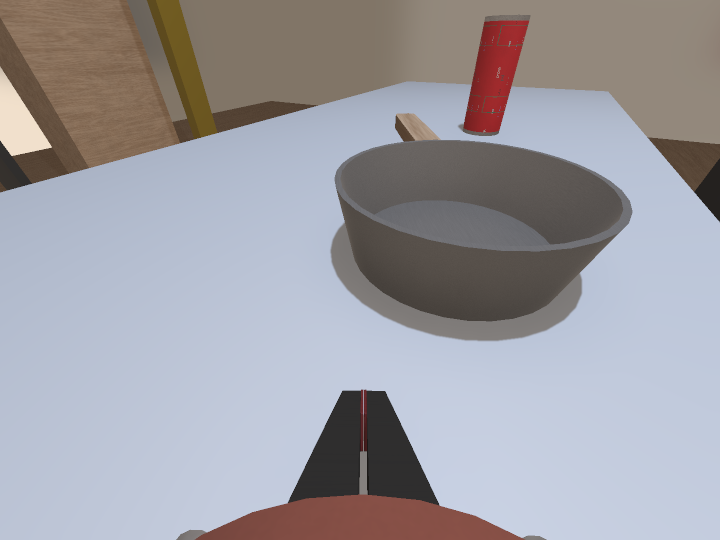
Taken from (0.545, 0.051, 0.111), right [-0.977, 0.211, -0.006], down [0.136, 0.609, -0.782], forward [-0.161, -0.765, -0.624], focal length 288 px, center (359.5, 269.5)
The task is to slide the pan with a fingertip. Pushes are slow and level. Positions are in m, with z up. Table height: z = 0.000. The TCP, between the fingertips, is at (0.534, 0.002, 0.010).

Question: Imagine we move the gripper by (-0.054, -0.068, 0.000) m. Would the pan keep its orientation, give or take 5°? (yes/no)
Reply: yes
